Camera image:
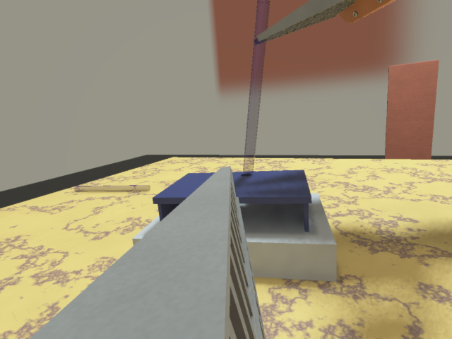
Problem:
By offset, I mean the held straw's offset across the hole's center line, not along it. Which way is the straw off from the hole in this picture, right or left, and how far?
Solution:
Right, 1.9 mm

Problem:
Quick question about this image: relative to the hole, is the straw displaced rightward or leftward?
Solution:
It's displaced rightward.

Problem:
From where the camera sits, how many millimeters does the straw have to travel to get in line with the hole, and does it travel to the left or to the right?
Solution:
1.9 mm, to the left

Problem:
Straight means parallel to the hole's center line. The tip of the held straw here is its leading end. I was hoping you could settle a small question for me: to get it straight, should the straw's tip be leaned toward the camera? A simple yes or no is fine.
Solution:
Yes

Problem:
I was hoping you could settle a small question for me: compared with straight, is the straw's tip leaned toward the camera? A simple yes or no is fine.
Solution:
No

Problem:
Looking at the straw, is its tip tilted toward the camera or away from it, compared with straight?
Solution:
away

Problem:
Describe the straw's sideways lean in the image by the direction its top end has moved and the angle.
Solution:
Right, 8°
